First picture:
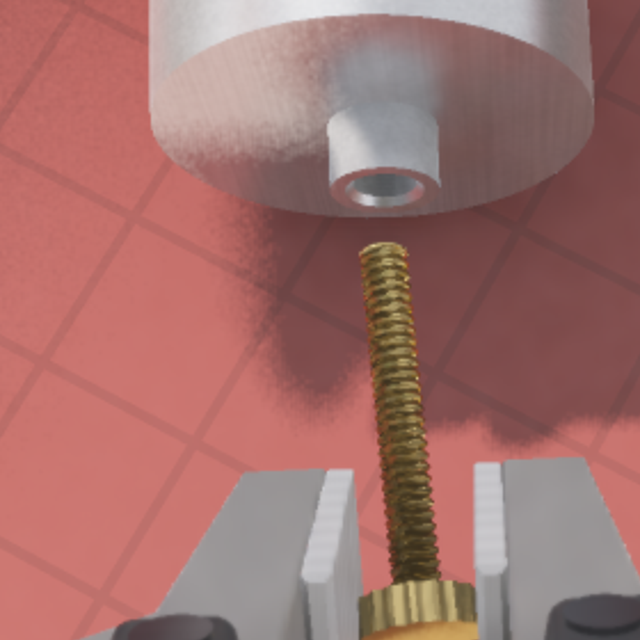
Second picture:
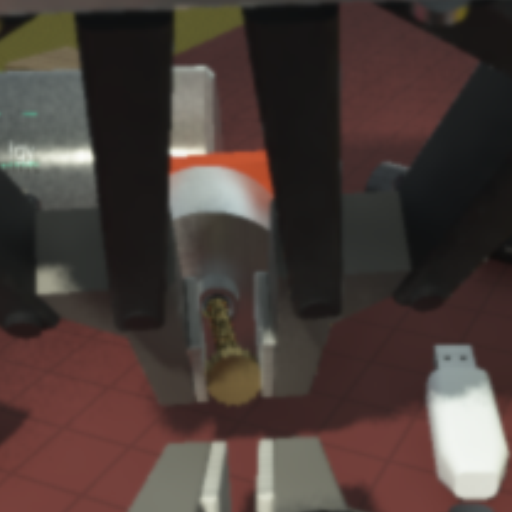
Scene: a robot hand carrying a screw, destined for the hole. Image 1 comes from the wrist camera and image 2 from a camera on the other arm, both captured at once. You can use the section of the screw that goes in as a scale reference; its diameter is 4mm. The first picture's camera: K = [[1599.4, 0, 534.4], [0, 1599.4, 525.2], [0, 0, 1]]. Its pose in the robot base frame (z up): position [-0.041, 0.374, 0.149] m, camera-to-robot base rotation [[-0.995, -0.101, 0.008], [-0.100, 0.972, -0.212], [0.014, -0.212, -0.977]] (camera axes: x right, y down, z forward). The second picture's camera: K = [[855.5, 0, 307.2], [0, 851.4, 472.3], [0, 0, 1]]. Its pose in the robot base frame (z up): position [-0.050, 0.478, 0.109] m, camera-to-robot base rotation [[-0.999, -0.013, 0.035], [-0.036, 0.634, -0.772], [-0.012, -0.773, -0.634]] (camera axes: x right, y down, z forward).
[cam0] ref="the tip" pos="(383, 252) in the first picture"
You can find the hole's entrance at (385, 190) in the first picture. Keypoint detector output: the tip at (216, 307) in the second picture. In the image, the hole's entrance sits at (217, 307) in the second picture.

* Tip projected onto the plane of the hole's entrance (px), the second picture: (215, 290)
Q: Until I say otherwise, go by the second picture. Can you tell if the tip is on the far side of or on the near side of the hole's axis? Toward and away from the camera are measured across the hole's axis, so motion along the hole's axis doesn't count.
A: Near side
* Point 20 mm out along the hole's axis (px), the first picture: (392, 419)
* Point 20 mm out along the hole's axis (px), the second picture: (221, 357)
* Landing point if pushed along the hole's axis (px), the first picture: (380, 171)
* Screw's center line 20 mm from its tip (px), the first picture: (406, 484)
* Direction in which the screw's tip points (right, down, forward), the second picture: [-0.18, -0.54, 0.82]
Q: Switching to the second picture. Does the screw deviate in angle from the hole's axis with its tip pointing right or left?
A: Left
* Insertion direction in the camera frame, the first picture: [-0.05, -0.98, 0.21]
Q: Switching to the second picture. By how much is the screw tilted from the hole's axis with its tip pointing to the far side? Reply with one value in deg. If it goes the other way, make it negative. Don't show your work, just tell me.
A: 6
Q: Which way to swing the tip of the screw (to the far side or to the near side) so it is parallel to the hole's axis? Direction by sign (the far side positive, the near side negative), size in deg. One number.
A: -6
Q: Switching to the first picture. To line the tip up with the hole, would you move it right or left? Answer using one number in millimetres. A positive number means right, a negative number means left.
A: 0.3
